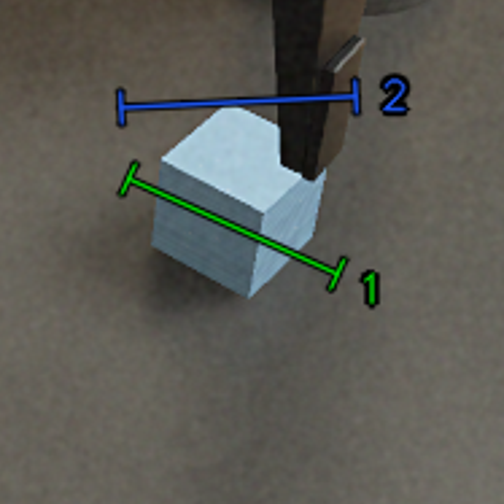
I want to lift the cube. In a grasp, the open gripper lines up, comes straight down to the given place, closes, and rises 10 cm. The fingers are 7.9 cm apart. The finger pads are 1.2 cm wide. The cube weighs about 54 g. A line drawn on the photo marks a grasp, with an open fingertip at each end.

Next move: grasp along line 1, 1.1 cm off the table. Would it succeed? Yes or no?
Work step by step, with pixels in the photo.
Open fingertips: [128, 178] and [337, 274]
Way in: clear.
The fingers overlap it by 2.8 cm from their tips.
Width at the pads: 3.9 cm
Once gripped, the pads press on it about 5° from head-on.
Weight: about 54 g
Center of mass: [238, 199], 0.4 cm horizontally from the middle of where it's gripped
The pads can hold that.
Answer: Yes
